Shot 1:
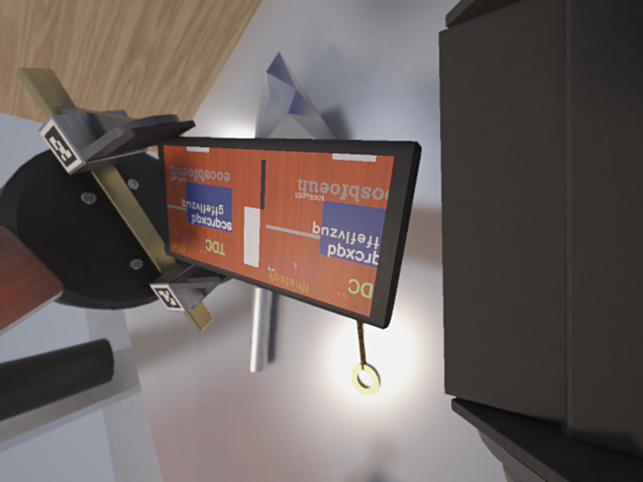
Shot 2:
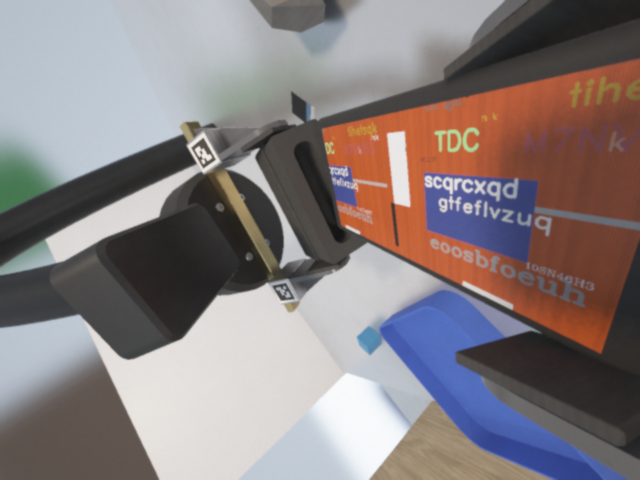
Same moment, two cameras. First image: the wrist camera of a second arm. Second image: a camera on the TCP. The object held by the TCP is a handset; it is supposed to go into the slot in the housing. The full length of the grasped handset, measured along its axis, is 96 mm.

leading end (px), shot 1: (403, 244)
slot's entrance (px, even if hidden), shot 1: (445, 218)
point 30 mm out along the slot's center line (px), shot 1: (326, 224)
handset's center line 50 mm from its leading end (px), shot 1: (253, 215)
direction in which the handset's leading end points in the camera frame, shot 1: [0.88, 0.19, -0.42]
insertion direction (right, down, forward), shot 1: [0.87, -0.01, -0.49]
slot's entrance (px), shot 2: (324, 194)
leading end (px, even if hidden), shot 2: (334, 177)
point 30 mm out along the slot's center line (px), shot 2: (357, 188)
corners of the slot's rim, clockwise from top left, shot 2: (290, 147), (310, 138), (354, 235), (337, 246)
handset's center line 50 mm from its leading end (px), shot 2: (420, 191)
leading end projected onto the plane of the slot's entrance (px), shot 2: (326, 180)
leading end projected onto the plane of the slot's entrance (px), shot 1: (446, 243)
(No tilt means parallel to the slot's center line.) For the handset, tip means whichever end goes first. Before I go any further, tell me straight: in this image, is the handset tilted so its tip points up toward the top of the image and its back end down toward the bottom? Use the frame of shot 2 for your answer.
Yes
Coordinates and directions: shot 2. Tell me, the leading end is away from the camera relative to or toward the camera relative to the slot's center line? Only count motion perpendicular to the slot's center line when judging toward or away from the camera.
away
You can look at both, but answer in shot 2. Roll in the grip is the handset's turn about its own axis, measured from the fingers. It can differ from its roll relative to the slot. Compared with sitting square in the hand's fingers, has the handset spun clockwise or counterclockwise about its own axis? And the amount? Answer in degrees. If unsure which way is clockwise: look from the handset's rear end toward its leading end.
counterclockwise, 19°
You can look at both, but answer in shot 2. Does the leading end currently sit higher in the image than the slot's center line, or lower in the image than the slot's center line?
higher
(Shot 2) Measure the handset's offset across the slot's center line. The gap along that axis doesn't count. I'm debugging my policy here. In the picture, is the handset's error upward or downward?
Upward
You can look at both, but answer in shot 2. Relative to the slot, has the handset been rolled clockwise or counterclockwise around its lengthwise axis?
clockwise
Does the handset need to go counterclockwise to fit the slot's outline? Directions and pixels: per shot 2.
Yes
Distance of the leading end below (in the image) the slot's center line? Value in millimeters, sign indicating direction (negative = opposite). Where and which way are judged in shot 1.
6
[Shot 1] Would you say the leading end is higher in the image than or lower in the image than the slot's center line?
lower
